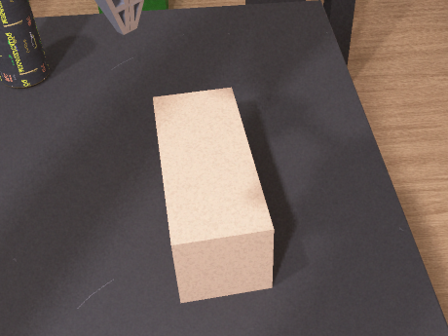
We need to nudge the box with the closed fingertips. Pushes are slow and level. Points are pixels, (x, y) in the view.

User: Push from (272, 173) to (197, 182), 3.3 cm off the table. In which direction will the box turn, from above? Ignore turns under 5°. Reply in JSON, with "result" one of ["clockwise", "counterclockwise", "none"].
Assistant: {"result": "counterclockwise"}
